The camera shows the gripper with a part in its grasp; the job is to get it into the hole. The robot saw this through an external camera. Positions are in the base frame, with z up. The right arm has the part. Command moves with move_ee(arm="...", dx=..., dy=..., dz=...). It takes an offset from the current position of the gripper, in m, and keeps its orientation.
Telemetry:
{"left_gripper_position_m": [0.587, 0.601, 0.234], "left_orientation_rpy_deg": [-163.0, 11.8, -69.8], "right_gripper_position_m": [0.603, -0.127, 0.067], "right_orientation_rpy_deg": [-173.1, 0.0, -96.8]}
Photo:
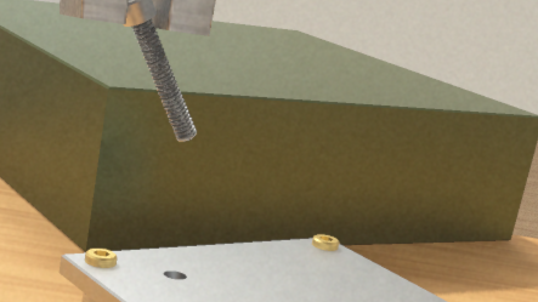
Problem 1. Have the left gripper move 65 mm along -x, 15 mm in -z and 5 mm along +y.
move_ee(arm="left", dx=-0.065, dy=0.005, dz=-0.015)

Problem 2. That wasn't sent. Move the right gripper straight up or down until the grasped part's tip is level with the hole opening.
move_ee(arm="right", dx=0.000, dy=0.000, dz=-0.028)
